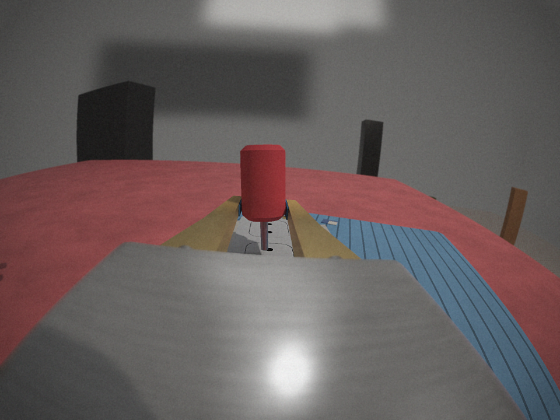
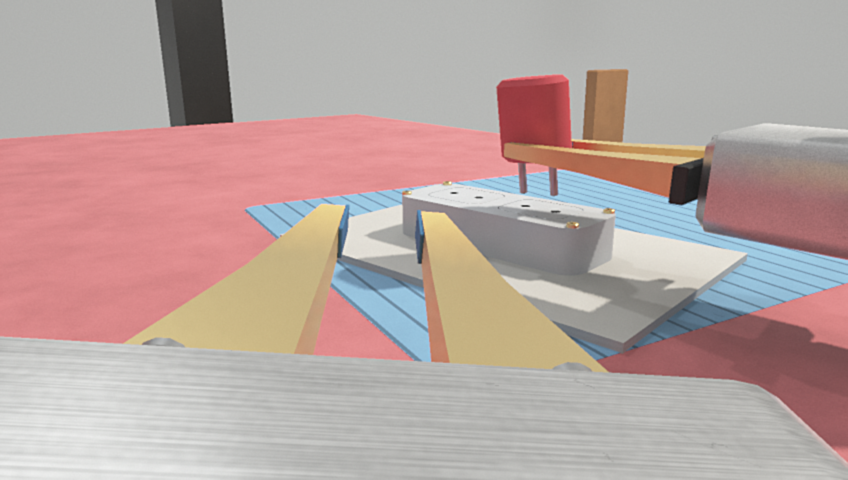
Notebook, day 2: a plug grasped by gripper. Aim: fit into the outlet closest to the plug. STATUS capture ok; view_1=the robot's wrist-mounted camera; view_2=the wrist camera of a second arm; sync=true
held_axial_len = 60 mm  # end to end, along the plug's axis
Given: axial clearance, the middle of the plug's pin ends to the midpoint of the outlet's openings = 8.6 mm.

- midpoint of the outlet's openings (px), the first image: (269, 255)
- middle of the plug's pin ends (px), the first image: (264, 244)
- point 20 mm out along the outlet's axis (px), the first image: (270, 227)
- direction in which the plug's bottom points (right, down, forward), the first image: [0.01, 0.98, 0.21]
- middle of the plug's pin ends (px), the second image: (538, 194)
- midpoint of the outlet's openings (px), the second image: (540, 208)
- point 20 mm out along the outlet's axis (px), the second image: (542, 172)
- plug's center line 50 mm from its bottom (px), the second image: (532, 98)
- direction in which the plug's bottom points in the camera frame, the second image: [0.11, 0.95, 0.29]
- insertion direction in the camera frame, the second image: [0.01, 0.96, 0.29]
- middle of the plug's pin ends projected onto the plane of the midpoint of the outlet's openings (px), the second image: (538, 209)
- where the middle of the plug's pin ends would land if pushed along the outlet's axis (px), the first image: (264, 256)
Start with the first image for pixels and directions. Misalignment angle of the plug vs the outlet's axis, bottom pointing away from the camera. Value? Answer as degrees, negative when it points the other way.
-4.3
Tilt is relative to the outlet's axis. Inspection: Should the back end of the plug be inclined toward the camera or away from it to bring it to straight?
The back end should be inclined 4.3° toward the camera.
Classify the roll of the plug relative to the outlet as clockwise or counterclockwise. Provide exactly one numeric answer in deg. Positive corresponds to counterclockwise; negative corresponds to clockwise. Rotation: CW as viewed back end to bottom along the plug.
0.0
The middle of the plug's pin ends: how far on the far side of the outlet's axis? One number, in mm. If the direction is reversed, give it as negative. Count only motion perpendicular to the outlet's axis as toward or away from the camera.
-0.7
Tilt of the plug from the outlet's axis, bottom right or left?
right
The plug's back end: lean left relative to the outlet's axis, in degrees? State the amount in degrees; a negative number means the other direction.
4.3
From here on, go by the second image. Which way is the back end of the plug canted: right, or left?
It's canted left.
